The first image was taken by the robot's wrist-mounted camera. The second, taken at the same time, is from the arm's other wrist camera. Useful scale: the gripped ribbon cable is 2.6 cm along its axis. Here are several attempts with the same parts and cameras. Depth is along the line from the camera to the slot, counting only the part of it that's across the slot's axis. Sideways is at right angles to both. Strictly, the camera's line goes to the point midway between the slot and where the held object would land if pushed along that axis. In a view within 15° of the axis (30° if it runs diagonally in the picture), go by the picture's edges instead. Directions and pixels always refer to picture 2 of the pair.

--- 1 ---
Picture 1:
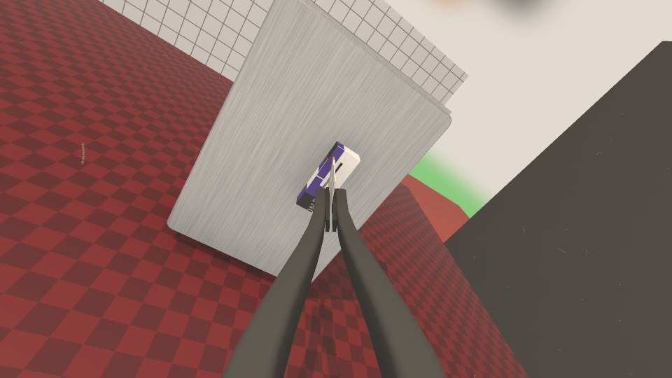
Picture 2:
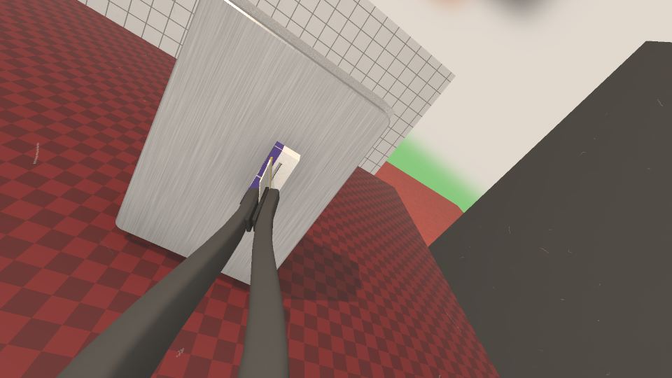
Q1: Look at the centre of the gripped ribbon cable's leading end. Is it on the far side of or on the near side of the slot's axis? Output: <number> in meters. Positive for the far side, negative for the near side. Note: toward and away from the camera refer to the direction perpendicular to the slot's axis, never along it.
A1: -0.002
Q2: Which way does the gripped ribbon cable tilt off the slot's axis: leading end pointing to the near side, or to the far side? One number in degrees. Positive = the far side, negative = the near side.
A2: 0
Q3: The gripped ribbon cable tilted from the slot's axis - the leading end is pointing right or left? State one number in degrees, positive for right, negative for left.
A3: 0
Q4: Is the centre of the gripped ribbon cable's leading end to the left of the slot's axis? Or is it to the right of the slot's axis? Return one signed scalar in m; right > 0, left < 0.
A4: 0.001
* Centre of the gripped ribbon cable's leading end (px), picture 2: (270, 180)
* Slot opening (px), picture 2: (268, 183)
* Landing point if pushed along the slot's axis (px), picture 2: (270, 180)
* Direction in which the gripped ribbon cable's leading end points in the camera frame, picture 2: [-0.01, -0.46, 0.89]

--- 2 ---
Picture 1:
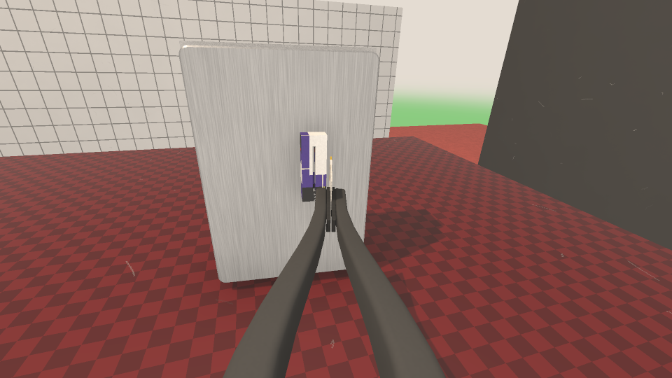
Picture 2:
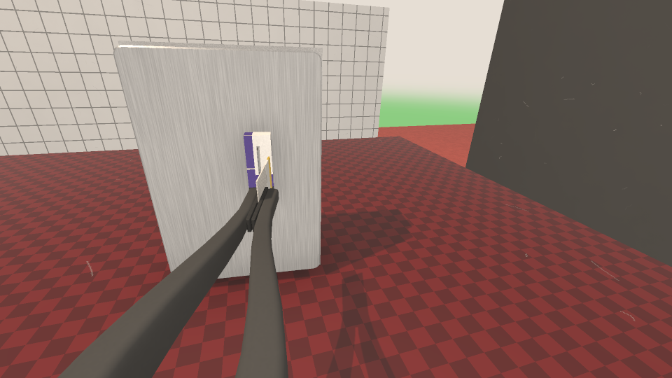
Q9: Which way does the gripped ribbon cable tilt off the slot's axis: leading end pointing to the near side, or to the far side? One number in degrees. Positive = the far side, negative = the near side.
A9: -5
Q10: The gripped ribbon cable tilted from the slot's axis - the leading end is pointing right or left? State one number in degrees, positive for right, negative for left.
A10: 9
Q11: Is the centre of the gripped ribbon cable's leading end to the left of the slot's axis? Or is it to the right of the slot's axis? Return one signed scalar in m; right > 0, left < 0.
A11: 0.006
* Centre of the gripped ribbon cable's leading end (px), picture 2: (270, 180)
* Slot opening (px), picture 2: (259, 169)
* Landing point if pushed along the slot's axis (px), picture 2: (271, 169)
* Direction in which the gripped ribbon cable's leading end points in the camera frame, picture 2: [-0.01, -0.46, 0.89]

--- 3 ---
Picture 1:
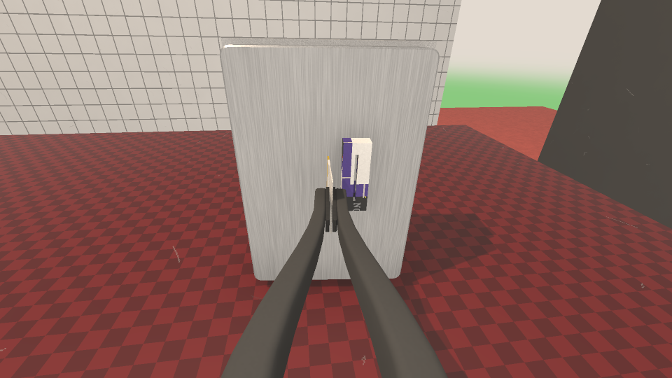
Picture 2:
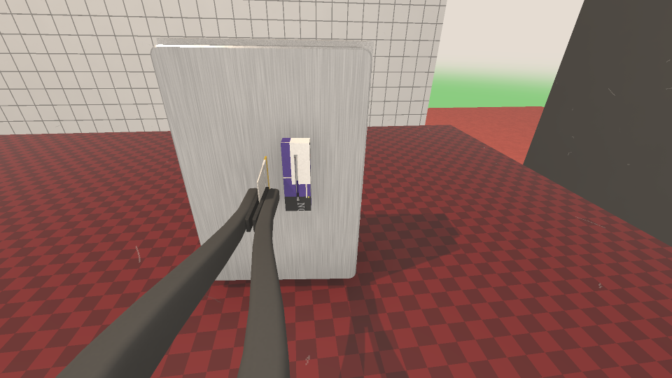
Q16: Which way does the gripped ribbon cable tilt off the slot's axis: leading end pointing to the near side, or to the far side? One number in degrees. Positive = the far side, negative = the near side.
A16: 0
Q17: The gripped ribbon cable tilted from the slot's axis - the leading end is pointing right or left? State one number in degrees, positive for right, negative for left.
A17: -3
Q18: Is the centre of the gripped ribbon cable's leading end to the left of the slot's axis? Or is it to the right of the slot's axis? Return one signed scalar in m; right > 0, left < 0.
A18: -0.014
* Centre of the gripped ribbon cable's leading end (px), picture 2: (268, 179)
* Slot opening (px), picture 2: (296, 179)
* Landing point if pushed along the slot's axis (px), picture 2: (268, 178)
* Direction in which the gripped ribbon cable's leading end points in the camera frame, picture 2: [-0.08, -0.48, 0.87]

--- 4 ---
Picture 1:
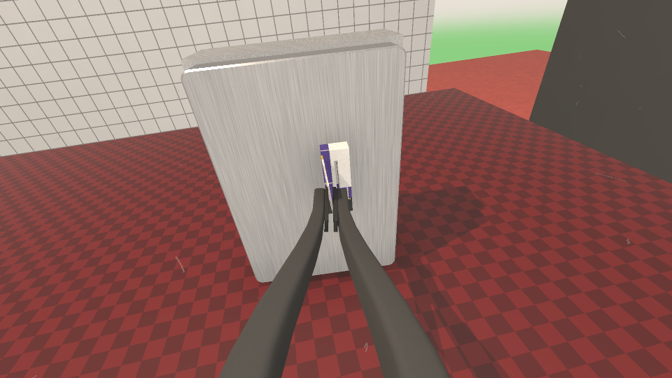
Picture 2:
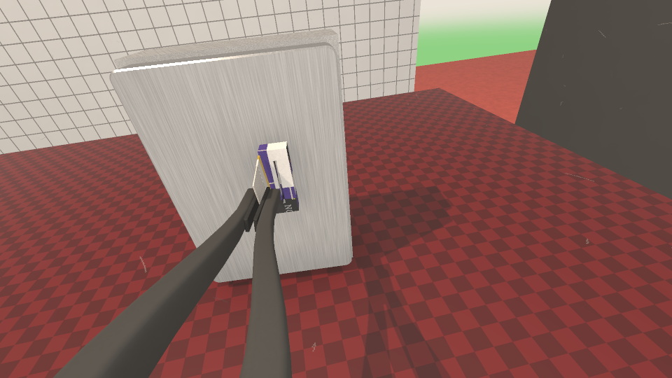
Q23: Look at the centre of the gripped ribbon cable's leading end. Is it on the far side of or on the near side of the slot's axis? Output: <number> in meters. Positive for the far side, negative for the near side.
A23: -0.003
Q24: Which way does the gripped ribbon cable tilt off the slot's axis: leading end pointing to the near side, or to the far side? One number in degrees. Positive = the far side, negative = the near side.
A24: 1
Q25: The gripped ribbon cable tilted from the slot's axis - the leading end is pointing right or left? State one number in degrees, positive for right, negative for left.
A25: -2
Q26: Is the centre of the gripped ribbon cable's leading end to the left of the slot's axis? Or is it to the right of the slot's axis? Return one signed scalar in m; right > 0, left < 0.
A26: -0.007
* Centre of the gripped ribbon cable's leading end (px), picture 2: (266, 177)
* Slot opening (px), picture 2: (279, 183)
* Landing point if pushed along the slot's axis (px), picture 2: (266, 176)
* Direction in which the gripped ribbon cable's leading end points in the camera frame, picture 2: [-0.13, -0.54, 0.83]
